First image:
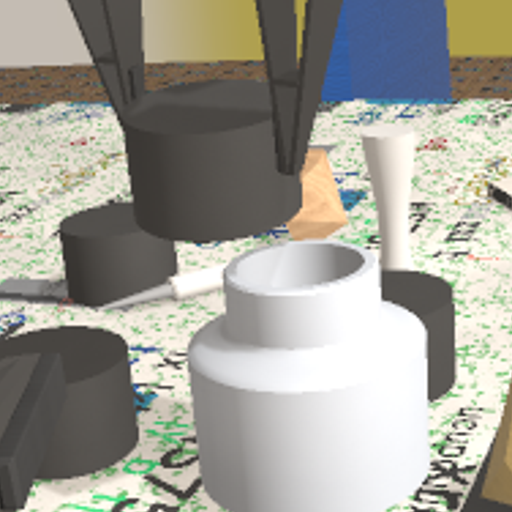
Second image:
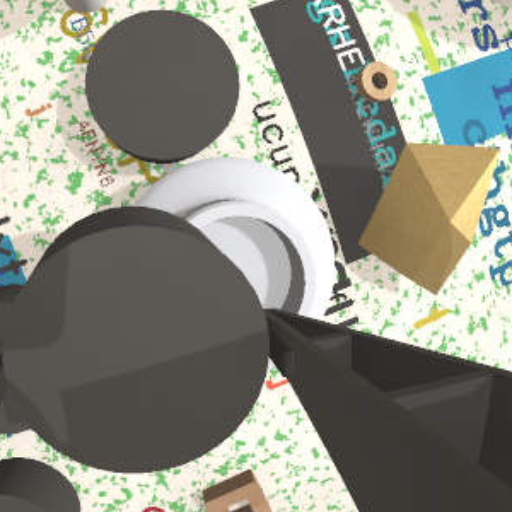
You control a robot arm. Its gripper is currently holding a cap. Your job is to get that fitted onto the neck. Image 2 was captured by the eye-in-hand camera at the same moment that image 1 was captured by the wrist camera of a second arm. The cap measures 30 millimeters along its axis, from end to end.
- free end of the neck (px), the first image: [300, 264]
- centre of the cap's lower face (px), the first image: [218, 208]
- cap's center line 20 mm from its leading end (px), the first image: [211, 141]
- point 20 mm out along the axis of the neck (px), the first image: [294, 193]
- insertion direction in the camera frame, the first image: [0.10, 0.96, 0.25]
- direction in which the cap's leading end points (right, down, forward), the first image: [0.10, 0.93, 0.35]
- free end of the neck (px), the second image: [238, 285]
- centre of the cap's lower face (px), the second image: [131, 310]
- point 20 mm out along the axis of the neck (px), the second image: [252, 302]
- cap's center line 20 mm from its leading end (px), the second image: [135, 340]
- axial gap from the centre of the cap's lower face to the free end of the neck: 13 mm
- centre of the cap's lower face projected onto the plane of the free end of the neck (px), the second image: [133, 298]
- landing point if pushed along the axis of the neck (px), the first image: [222, 252]
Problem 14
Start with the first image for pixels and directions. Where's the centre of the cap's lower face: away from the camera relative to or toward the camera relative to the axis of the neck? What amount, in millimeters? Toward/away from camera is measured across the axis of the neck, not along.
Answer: 16 mm away
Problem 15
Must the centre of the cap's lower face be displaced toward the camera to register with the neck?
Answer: yes
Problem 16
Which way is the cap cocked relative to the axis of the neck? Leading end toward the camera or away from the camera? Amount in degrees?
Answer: 6° away
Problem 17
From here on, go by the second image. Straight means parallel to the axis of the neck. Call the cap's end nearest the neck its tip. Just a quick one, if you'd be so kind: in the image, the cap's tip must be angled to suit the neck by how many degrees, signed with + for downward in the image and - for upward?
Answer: +4°
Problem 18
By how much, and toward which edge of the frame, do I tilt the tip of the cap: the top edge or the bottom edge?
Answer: 4° toward the bottom edge
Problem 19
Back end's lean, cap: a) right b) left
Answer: a
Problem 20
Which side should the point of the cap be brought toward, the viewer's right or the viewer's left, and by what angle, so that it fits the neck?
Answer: The viewer's right, 4°
